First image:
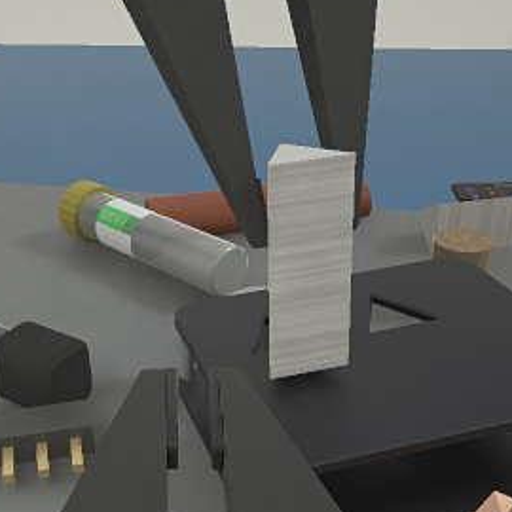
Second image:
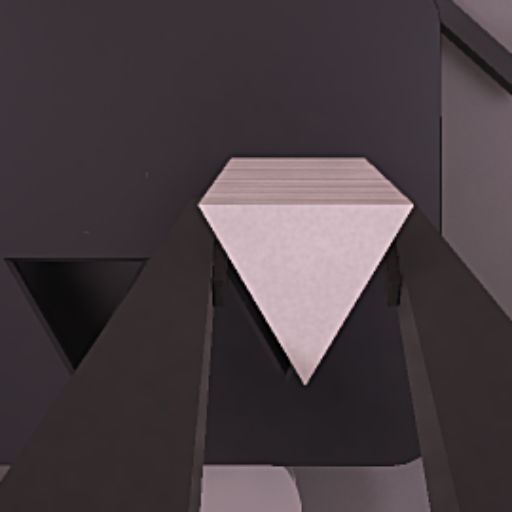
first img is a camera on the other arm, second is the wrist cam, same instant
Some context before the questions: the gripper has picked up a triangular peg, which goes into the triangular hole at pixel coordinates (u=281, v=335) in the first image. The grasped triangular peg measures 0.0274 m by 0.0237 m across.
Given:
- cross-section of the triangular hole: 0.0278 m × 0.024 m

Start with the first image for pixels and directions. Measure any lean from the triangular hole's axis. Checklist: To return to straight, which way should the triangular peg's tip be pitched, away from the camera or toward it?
The tip should be pitched 6° away from the camera.

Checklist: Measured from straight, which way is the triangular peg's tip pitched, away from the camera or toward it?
The tip is pitched 6° toward the camera.

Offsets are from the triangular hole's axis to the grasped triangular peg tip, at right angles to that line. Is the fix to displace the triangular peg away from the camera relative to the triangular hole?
Yes

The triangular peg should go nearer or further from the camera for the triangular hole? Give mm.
Further, 21.3 mm.

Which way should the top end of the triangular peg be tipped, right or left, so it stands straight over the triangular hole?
It should be tipped right.

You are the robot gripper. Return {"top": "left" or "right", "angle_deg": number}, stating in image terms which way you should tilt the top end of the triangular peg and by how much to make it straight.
{"top": "right", "angle_deg": 2}

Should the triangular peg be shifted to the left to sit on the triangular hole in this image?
Yes
